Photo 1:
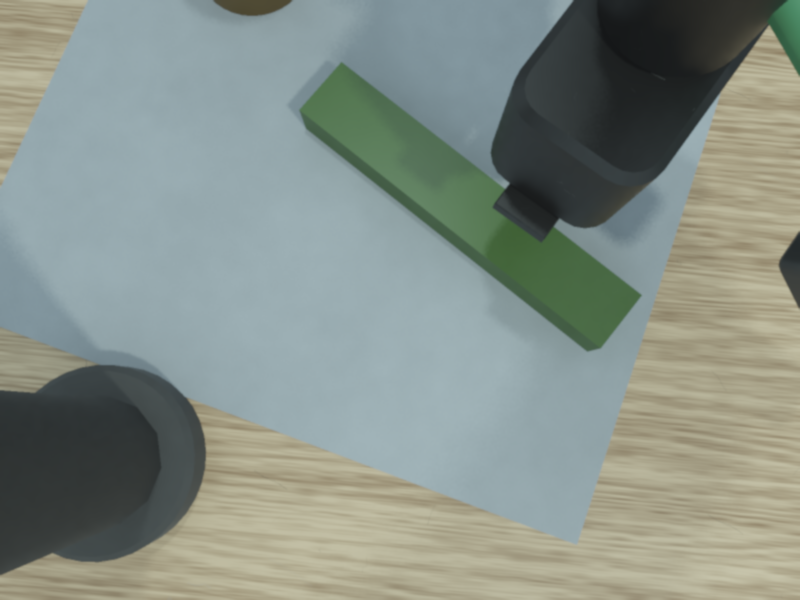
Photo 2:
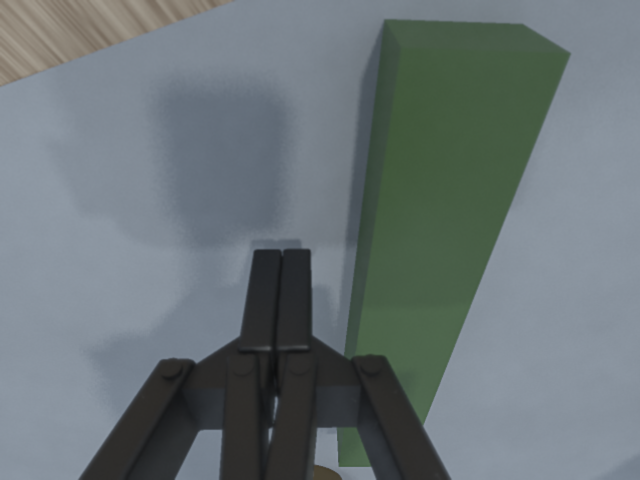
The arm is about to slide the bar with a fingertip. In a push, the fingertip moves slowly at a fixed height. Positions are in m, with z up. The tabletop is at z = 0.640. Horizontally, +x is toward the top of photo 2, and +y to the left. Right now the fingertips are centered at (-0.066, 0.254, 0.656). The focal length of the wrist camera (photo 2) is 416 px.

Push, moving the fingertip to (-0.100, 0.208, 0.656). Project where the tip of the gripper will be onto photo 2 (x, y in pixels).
(420, 342)

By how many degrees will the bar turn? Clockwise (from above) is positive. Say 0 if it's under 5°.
0
